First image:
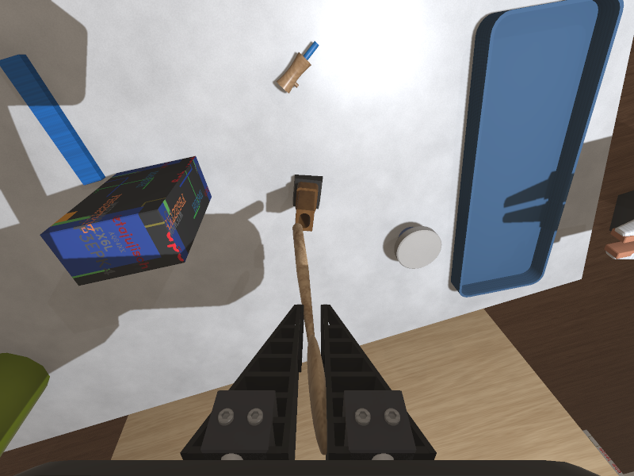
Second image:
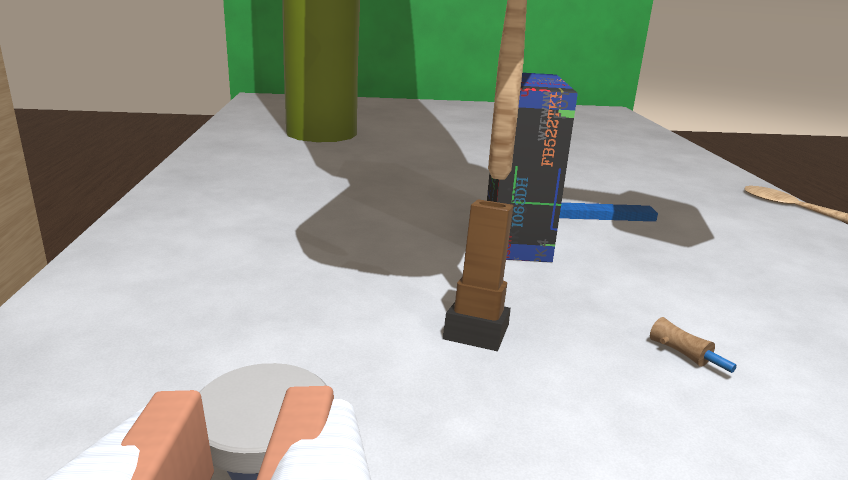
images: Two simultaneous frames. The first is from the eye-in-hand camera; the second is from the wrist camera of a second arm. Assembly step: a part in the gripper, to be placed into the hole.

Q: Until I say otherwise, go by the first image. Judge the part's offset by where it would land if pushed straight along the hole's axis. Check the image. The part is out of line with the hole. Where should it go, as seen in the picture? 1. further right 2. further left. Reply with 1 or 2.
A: 1

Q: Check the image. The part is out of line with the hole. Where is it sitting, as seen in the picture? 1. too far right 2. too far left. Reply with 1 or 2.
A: 2

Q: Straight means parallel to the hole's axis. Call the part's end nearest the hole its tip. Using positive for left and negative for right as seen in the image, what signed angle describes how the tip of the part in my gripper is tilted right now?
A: 7°

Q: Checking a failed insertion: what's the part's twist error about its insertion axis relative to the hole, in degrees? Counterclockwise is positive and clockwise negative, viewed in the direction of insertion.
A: 6°

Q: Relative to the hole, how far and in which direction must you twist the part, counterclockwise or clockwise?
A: Twist it 6° clockwise.

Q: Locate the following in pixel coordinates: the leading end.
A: x=297, y=227

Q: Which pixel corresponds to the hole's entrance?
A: x=304, y=220

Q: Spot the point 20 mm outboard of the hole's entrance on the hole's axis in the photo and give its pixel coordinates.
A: x=302, y=234

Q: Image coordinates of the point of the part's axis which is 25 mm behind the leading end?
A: x=299, y=246

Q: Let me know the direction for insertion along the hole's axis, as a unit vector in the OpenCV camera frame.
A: [0.01, -0.50, 0.86]

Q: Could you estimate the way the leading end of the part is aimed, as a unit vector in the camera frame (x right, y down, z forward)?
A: [-0.11, -0.51, 0.85]

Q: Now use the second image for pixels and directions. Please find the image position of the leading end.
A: x=498, y=177

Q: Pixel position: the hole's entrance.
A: x=492, y=204

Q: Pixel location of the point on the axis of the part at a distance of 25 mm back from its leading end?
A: x=504, y=120

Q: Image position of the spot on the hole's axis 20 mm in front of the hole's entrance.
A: x=498, y=158

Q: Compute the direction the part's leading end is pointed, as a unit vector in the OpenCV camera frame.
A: [-0.05, 0.92, 0.39]

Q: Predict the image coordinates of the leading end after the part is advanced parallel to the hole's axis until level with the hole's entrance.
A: x=495, y=202

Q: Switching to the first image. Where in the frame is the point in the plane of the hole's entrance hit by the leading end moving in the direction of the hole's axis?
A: x=298, y=219
